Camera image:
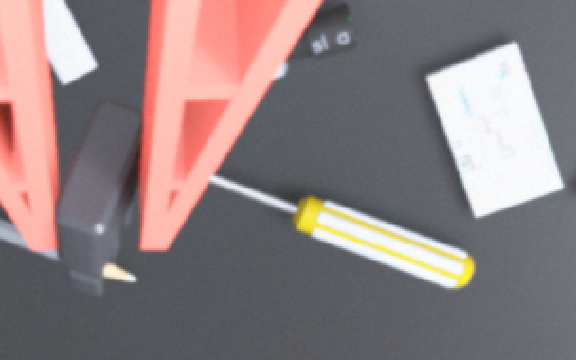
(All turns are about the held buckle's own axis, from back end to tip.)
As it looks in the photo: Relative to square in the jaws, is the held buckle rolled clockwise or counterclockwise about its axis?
clockwise
